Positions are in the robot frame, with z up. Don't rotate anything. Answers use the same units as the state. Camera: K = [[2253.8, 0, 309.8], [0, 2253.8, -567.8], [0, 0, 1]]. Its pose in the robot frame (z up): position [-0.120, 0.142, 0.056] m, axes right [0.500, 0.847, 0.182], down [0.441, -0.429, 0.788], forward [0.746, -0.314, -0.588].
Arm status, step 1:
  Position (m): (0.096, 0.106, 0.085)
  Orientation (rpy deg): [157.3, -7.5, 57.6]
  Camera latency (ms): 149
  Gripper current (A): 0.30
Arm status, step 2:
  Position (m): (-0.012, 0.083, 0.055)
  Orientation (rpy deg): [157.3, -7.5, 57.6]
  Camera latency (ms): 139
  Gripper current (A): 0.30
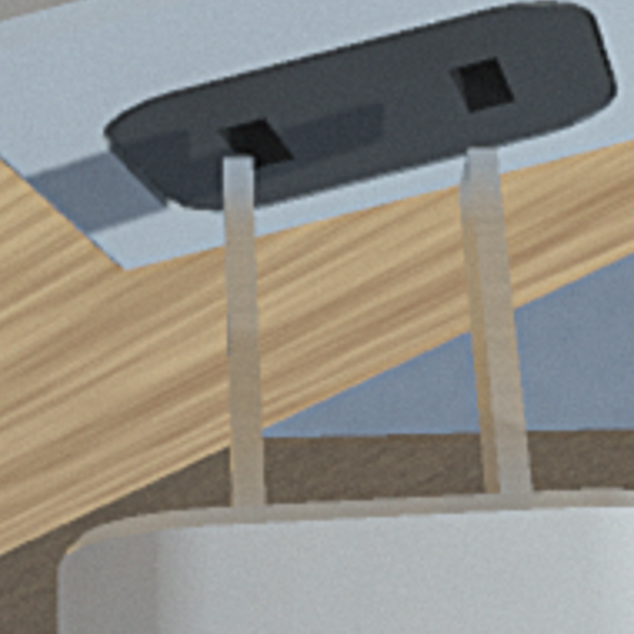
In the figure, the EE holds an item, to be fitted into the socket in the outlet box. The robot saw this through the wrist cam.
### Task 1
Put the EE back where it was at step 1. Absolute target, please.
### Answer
(0.096, 0.106, 0.085)

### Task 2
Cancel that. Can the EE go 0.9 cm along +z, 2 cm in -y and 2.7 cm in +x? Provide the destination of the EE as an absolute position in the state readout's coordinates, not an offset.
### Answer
(0.015, 0.063, 0.064)
